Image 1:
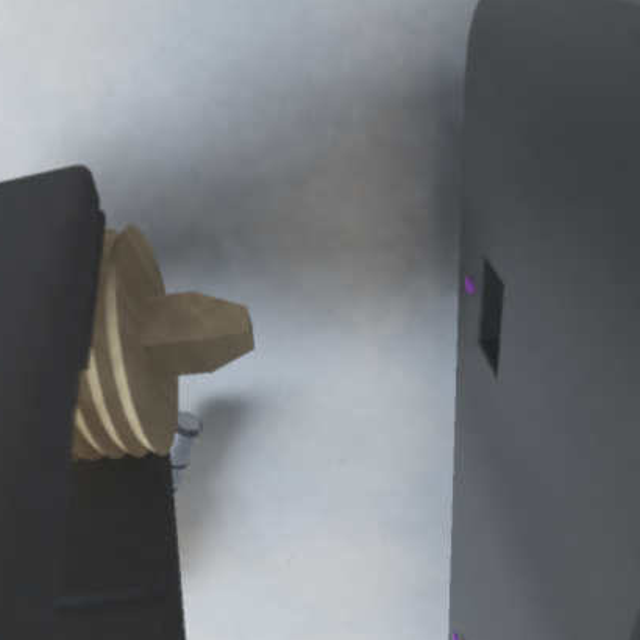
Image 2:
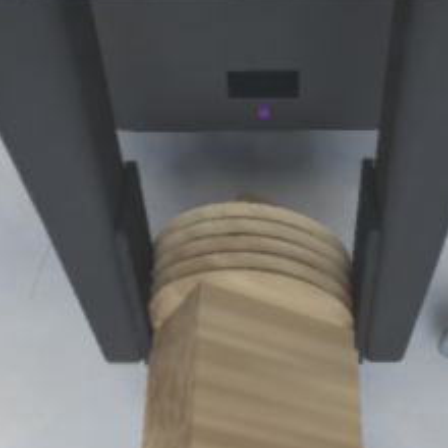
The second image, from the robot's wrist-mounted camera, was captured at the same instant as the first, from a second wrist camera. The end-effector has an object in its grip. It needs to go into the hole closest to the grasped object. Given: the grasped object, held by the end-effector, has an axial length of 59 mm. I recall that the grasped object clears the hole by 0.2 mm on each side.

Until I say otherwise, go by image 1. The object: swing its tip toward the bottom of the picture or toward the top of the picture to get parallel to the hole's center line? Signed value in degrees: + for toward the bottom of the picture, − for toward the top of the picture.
0.2

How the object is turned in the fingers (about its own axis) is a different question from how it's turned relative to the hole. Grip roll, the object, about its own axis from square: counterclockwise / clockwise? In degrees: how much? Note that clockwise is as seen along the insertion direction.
clockwise, 31.2 degrees

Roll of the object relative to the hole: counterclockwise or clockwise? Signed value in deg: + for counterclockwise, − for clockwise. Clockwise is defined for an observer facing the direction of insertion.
-31.2

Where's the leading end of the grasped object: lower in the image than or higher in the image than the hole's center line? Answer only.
higher

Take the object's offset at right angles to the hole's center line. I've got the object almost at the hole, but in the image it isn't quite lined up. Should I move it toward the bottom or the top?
bottom
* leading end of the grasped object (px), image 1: (251, 328)
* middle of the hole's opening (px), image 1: (489, 315)
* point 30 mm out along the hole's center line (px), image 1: (230, 343)
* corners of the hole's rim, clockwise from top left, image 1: (482, 252), (503, 285), (496, 377), (477, 341)
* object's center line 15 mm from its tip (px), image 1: (136, 341)
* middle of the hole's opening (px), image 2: (263, 86)
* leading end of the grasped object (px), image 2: (254, 202)
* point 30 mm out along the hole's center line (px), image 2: (262, 212)
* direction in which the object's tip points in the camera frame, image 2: [0.00, -0.89, 0.46]
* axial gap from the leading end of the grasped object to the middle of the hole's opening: 27.2 mm
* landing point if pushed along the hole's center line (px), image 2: (256, 89)
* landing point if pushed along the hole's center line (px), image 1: (487, 301)
